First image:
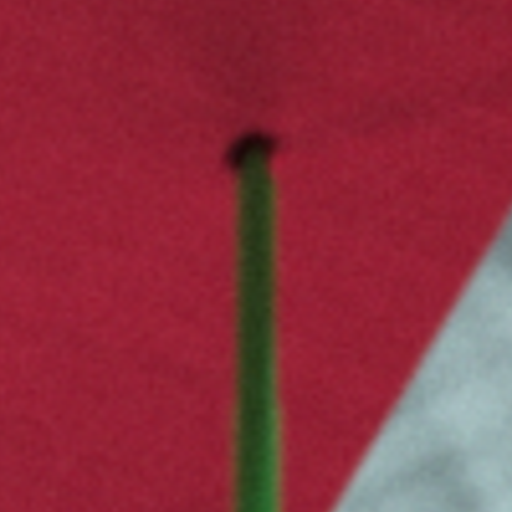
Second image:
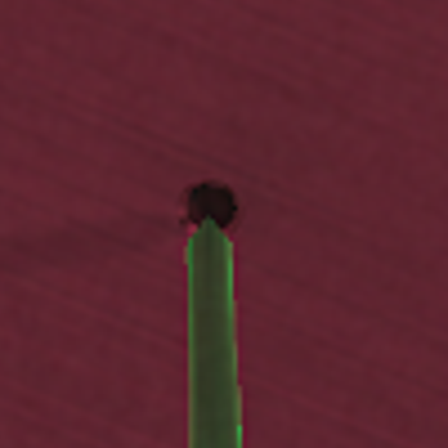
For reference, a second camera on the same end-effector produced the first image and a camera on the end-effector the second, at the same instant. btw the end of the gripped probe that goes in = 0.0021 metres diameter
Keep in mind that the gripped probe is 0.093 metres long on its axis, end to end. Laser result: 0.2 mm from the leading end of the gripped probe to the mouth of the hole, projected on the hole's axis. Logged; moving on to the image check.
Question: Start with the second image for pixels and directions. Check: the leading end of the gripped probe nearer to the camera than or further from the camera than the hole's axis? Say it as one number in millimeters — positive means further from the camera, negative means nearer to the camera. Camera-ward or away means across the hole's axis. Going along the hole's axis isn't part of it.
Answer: 0.5

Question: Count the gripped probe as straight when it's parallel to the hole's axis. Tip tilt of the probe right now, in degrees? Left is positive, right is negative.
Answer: +7°
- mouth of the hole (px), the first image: (253, 157)
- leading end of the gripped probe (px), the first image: (256, 151)
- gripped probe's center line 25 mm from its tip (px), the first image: (256, 455)
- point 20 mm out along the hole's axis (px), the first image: (301, 397)
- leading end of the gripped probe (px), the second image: (208, 220)
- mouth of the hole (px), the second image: (210, 210)
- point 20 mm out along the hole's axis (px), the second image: (160, 400)
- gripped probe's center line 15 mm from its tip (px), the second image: (213, 363)
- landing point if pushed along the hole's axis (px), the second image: (208, 219)
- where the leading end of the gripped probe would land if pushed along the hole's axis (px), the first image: (255, 149)

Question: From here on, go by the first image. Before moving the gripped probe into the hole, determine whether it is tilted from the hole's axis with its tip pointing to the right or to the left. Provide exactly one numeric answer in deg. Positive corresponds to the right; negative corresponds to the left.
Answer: 7
